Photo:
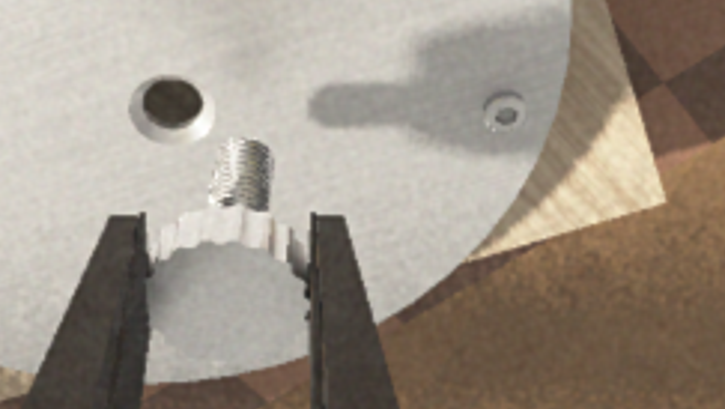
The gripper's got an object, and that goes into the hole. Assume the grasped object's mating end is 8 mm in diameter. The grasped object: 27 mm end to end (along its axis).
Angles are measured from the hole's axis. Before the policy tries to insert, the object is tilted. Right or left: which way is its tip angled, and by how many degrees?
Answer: Right, 4 degrees
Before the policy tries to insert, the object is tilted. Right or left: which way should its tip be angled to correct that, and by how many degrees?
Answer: Left, 4 degrees
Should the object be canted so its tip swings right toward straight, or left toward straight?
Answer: Left
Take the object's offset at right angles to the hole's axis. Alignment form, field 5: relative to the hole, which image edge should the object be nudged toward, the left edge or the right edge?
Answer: Left edge
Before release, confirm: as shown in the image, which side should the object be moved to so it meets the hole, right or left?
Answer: Left
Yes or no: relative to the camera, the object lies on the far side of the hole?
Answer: No
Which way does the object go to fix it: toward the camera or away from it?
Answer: Away from the camera, 1 mm.
